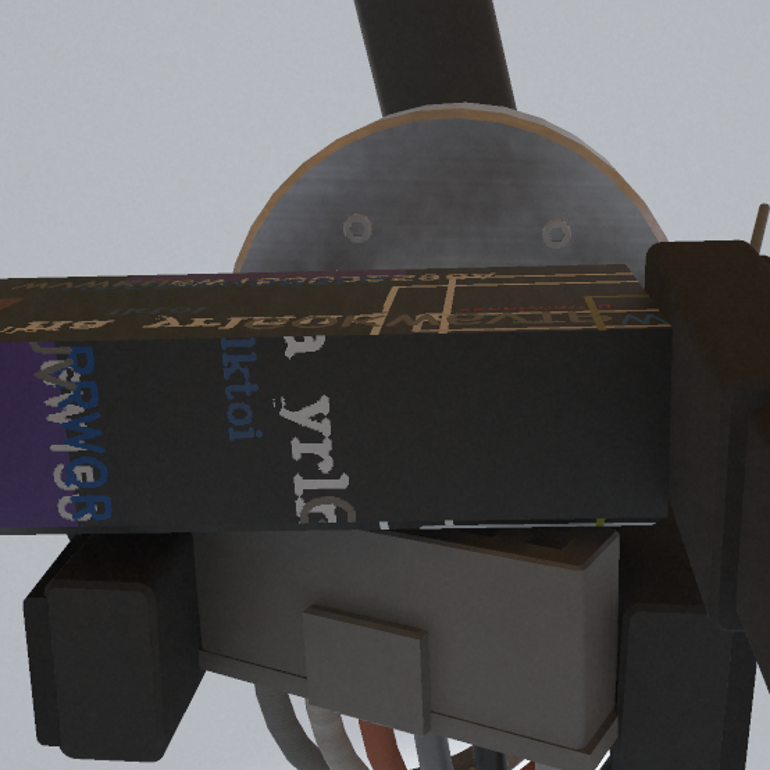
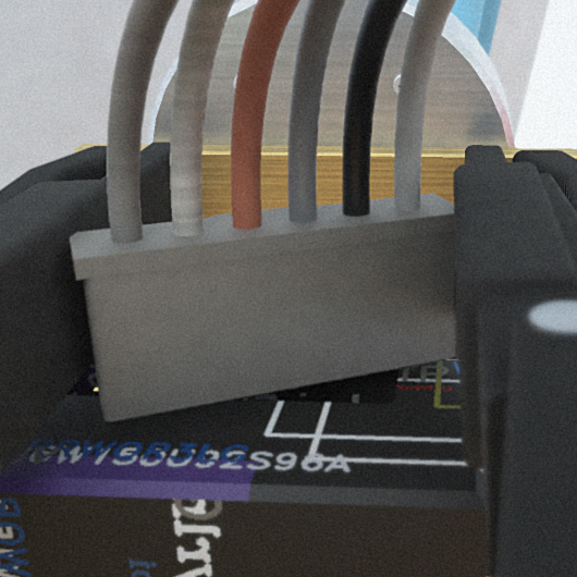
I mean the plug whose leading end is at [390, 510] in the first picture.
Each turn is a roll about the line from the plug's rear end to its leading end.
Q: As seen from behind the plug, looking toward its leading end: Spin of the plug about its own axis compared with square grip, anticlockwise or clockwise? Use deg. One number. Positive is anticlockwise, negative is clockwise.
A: 25
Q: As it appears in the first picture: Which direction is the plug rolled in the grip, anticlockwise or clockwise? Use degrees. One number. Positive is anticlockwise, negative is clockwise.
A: -25
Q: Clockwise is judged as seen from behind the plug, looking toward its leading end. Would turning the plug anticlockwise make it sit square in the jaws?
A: no
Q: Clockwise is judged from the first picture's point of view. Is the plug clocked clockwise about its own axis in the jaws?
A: yes
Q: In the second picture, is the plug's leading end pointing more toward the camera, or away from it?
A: away
